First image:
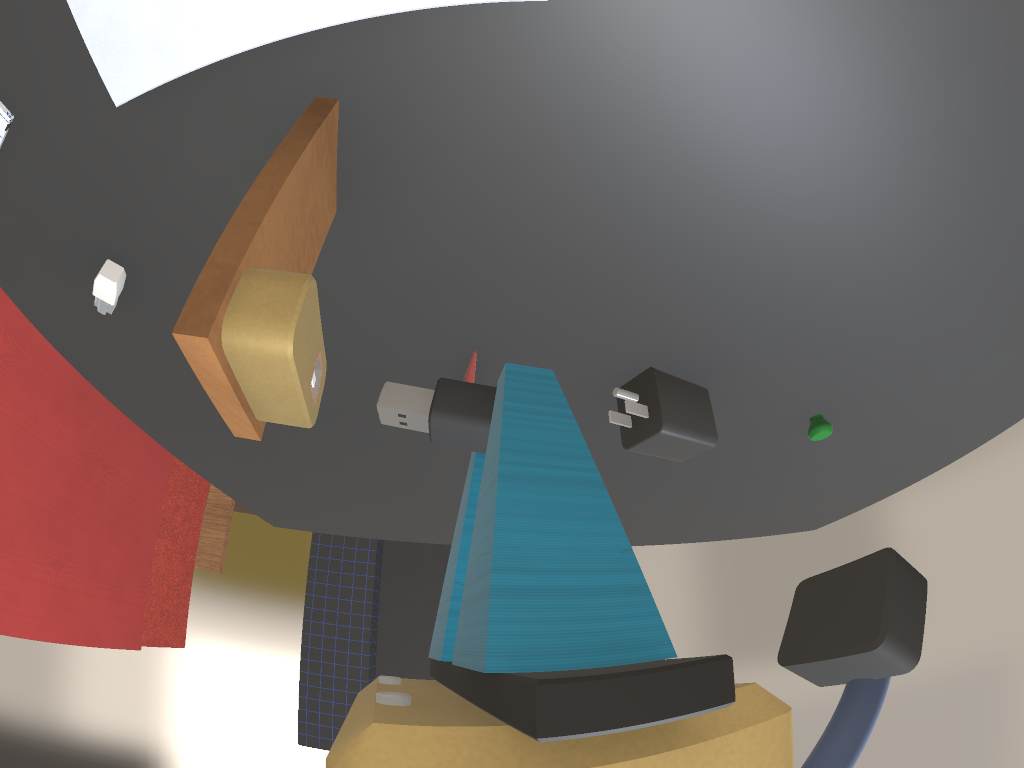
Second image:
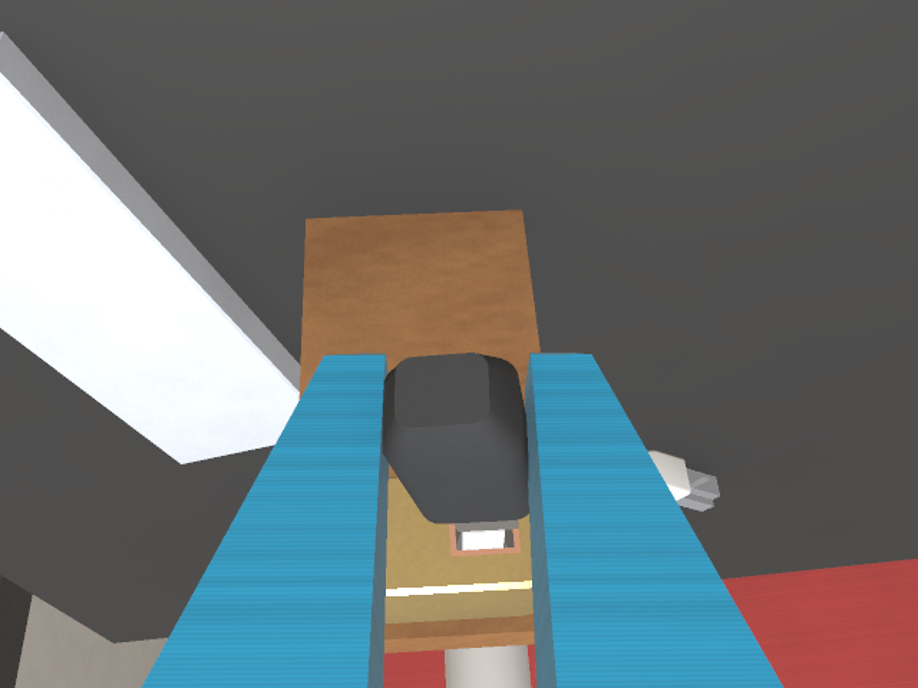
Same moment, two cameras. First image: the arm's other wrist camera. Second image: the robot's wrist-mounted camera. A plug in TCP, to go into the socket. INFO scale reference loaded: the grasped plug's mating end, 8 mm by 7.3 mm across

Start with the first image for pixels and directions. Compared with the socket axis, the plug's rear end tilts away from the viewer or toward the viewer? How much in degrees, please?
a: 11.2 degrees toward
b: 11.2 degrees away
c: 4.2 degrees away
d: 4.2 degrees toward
a

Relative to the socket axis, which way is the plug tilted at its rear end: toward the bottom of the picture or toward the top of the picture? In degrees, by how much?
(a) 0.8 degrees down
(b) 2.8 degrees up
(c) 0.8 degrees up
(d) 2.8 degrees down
d

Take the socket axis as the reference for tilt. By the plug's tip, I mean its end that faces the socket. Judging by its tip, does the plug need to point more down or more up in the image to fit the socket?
down

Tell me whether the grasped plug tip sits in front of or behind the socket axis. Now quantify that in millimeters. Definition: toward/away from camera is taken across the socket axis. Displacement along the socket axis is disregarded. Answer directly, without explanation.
In front, 2.0 mm

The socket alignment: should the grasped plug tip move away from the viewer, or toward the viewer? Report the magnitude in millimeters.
Away, 2.0 mm
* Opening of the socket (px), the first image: (316, 377)
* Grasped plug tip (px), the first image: (382, 401)
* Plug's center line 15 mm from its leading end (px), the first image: (447, 413)
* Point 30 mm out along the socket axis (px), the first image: (443, 395)
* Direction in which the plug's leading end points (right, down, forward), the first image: [-0.98, -0.18, -0.03]
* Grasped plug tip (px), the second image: (487, 503)
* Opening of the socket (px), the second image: (483, 524)
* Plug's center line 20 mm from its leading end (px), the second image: (468, 457)
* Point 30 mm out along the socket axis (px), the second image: (490, 429)
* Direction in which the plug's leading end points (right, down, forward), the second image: [0.13, 0.42, 0.90]
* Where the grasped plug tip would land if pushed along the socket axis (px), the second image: (484, 548)
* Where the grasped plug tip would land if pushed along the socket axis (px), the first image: (313, 391)
